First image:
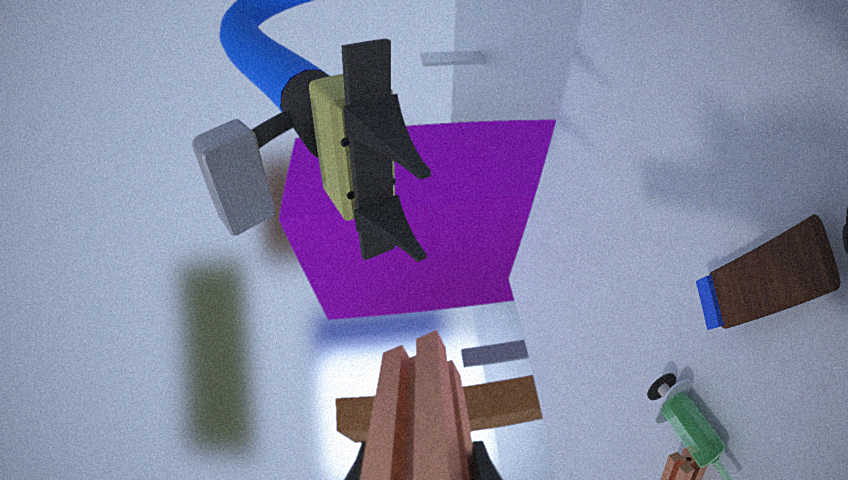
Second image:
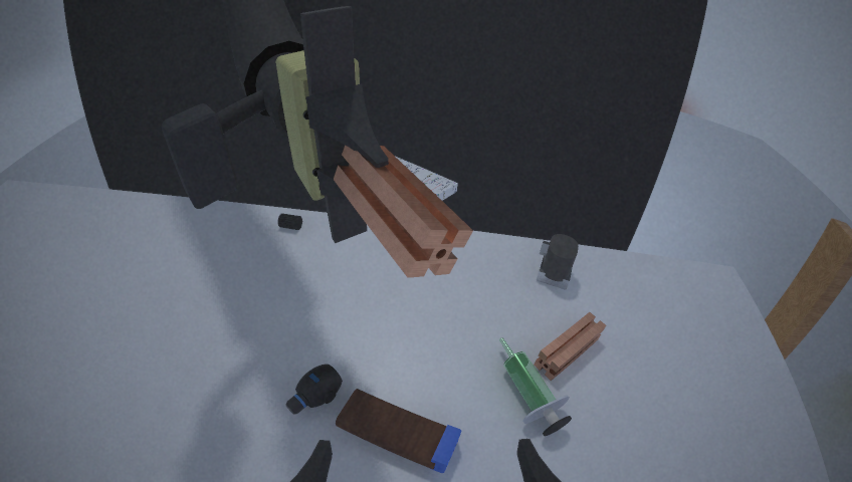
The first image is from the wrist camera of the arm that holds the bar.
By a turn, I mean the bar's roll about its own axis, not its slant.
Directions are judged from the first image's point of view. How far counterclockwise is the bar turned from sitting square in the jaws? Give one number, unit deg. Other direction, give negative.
26
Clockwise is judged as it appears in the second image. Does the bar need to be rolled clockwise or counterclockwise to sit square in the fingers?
counterclockwise
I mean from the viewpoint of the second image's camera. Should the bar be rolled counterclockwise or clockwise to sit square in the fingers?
counterclockwise
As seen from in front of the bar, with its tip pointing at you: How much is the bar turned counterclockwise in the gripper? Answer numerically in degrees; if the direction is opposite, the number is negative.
-26
